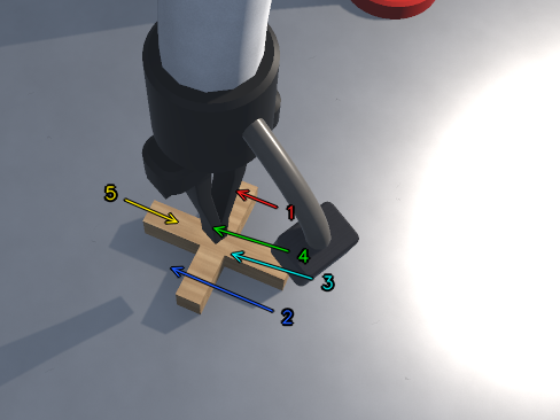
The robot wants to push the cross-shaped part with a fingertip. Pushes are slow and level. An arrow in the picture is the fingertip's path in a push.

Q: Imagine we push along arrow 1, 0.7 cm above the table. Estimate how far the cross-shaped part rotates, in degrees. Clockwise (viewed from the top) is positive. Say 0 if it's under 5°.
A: -20
